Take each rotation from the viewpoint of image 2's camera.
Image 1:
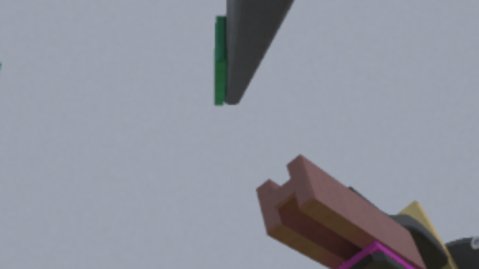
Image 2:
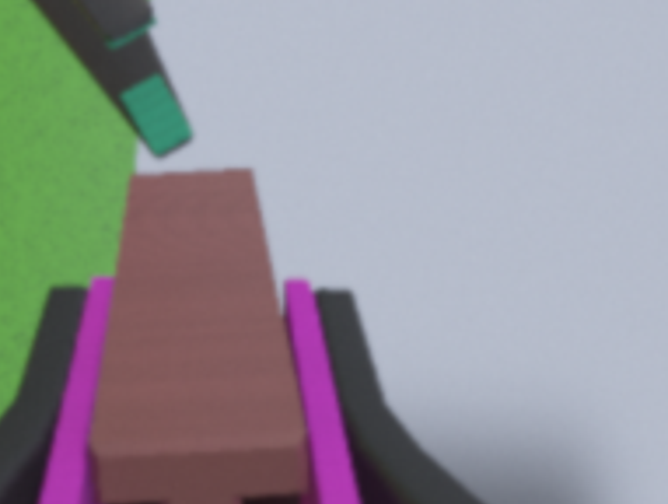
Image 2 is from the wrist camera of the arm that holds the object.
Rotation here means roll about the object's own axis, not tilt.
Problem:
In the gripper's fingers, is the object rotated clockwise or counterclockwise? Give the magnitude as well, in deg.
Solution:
Counterclockwise, 3°
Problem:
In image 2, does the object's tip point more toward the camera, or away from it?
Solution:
Away
